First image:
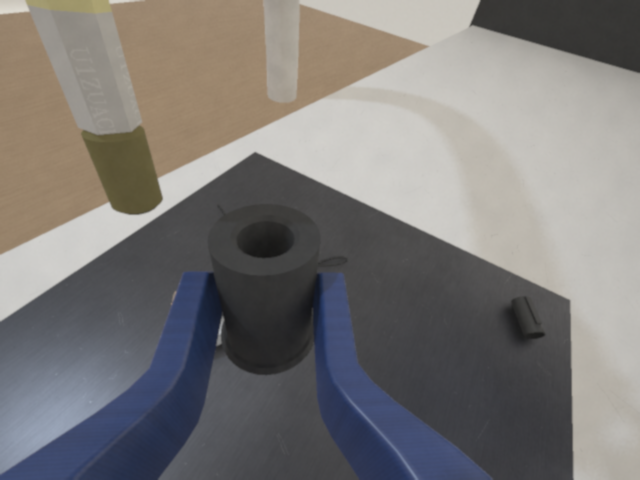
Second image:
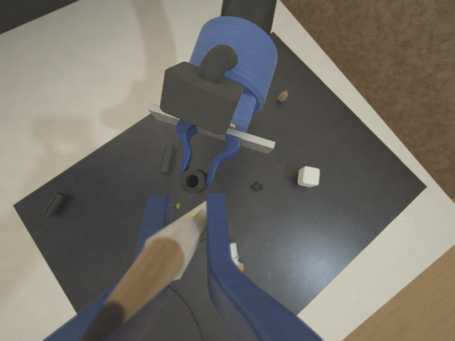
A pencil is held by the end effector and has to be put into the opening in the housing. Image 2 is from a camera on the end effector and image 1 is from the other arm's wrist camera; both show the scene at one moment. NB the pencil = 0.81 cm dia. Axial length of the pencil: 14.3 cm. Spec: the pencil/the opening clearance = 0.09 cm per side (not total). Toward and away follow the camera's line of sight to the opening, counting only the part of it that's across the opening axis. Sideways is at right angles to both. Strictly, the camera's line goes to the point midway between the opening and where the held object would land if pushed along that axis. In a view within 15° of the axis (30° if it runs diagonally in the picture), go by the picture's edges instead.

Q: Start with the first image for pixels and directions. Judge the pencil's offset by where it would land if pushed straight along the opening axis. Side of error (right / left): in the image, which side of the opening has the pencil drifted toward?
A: Left
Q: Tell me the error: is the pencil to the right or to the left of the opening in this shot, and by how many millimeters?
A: To the left, 19 millimeters
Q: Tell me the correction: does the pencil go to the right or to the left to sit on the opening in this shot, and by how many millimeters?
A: To the right, 19 millimeters
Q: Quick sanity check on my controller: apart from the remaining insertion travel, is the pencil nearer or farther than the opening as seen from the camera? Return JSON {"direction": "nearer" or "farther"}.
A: {"direction": "farther"}
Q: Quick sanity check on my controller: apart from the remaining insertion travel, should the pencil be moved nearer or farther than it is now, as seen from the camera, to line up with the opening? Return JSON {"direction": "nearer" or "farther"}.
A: {"direction": "nearer"}
